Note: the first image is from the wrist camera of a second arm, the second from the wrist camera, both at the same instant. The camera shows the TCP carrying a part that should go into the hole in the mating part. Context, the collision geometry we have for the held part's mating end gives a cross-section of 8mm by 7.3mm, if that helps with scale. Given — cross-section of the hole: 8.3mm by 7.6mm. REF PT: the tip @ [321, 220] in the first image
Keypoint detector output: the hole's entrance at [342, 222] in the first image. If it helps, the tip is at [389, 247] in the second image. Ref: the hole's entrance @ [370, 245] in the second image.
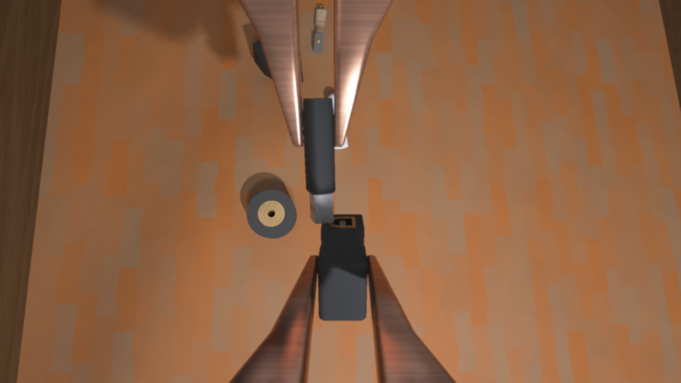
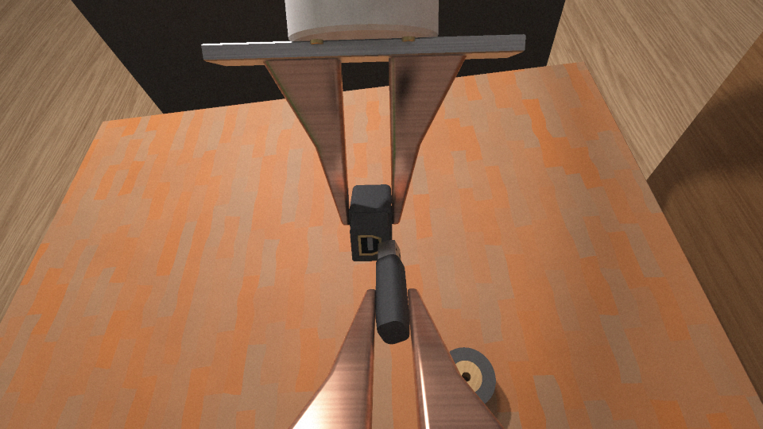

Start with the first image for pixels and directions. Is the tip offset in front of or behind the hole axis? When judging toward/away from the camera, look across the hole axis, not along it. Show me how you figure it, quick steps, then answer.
The first image: tip at [321, 220], hole at [342, 222]
The second image: tip at [389, 247], hole at [370, 245]
Let g be the gap along the axis, d the offset away from the first image's camera, and s the offset to the right in the first image
s ≈ -8.2 mm
In the first image it looks 0.6 mm out along the axis: 0.93 g + 0.38 d + 0.01 s = 0.6
In the second image it looks 0.5 mm out along the axis: 0.58 g + 0.81 d + 0.1 s = 0.5
Solving: g = 0.1 mm, d = 1.6 mm
=> Behind
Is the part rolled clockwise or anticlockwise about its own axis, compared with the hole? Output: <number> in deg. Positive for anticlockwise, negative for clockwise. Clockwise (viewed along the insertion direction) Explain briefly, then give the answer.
Across its tip, its midline runs from [312, 221] to [330, 218]
Matched to the hole, that would run from [312, 220] to [330, 220]
So it's rolled about 23° anticlockwise
=> 23
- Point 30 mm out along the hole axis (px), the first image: [342, 145]
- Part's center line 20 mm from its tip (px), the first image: [319, 170]
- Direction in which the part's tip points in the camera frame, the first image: [0.01, 0.96, 0.29]
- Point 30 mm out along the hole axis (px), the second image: [367, 294]
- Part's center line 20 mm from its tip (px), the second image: [390, 278]
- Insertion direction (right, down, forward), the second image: [0.00, -0.52, 0.85]
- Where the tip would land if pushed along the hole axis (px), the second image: [389, 247]
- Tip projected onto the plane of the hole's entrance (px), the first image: [321, 220]
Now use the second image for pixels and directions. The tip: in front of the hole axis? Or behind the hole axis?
Behind
